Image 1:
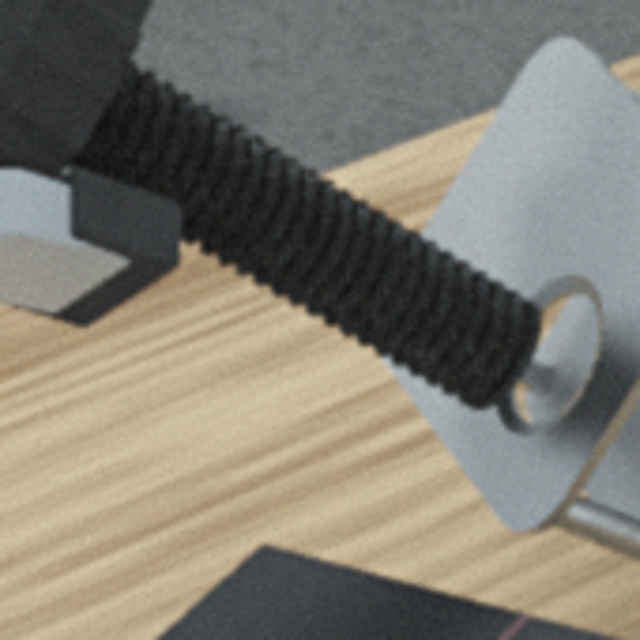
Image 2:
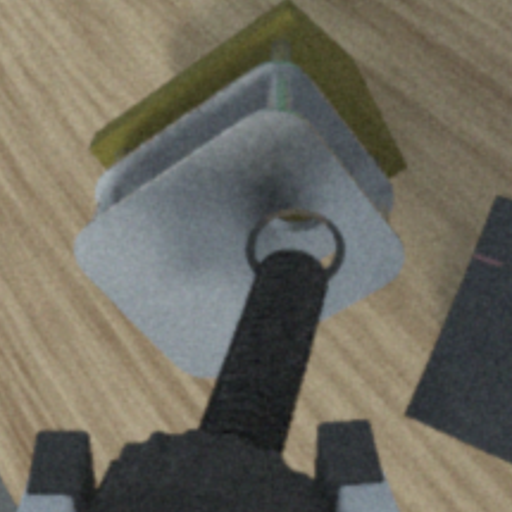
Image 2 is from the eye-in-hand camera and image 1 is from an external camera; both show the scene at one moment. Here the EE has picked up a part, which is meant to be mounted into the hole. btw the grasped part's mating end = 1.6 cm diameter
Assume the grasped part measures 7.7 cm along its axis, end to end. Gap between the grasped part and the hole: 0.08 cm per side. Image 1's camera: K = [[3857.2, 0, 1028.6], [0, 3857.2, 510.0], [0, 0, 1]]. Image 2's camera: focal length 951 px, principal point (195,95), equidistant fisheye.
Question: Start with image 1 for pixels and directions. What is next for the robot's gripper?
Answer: Swing the part's back end 6.5 deg down in the image and 8.3 deg toward the camera, pivoting on its tip. Shift the part 2.5 mm up in the image and 3.7 mm toward the camera. Then push it straight in.
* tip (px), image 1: (507,358)
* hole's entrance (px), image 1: (548,354)
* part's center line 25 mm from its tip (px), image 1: (342,261)
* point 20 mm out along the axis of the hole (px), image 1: (419,298)
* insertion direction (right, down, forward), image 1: [0.70, 0.32, 0.63]
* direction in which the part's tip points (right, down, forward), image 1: [0.73, 0.45, 0.51]
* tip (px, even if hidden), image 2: (293,276)
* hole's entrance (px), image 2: (295,251)
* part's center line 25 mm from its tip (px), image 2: (269,352)
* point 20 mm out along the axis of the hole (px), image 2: (295,306)
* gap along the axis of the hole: 3.0 mm
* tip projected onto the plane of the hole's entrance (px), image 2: (293,268)
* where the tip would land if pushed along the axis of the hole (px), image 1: (526,366)

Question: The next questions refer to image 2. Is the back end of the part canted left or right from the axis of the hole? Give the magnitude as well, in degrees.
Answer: left, 10.3 deg

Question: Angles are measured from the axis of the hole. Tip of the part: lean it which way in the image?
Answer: Left
